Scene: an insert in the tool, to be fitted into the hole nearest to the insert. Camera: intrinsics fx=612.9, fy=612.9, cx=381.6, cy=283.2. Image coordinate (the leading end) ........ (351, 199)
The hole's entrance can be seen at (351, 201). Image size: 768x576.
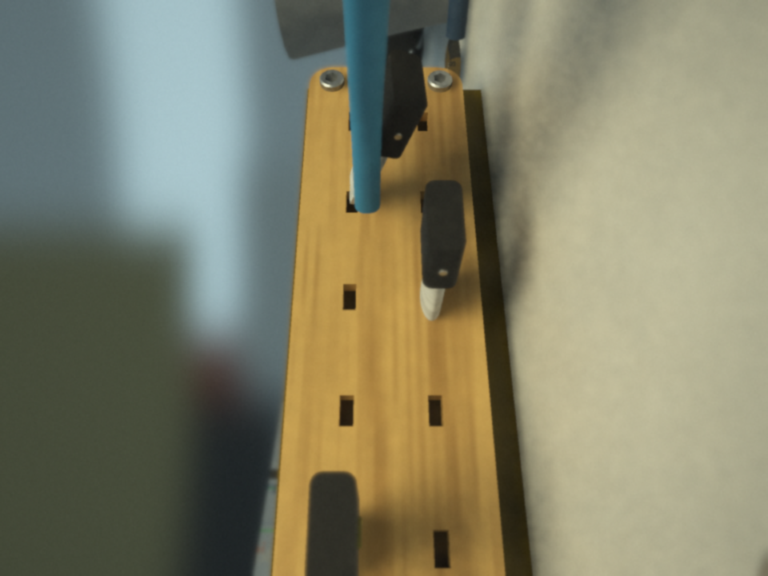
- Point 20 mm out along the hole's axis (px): (348, 137)
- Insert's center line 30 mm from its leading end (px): (399, 98)
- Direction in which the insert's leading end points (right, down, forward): [-0.31, 0.47, 0.82]

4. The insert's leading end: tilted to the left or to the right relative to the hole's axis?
Left

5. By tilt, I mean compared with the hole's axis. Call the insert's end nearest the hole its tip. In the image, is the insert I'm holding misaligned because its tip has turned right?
No
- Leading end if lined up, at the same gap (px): (351, 200)
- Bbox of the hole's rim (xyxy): [345, 191, 358, 212]
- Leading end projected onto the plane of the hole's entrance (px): (351, 201)

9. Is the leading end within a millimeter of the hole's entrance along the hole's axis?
Yes

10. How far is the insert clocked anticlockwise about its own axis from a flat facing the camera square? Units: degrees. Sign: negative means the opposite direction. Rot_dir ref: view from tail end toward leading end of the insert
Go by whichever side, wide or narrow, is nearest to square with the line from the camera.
22
